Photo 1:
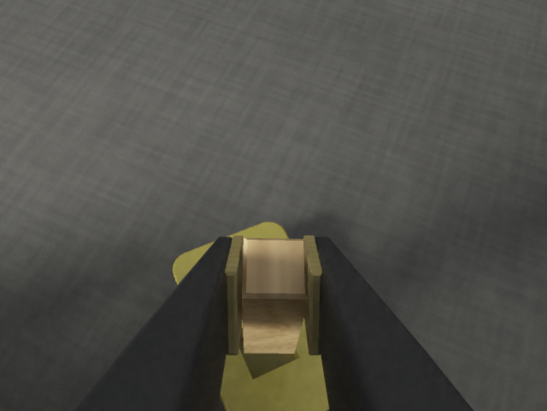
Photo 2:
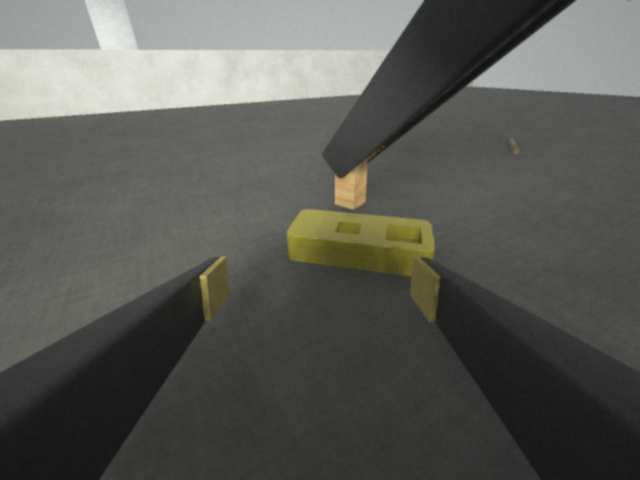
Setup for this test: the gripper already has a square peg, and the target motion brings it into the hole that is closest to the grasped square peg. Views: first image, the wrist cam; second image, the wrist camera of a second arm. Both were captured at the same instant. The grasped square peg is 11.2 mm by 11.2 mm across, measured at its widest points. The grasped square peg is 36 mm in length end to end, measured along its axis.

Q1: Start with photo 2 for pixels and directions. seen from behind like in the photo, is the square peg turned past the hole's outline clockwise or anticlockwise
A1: clockwise
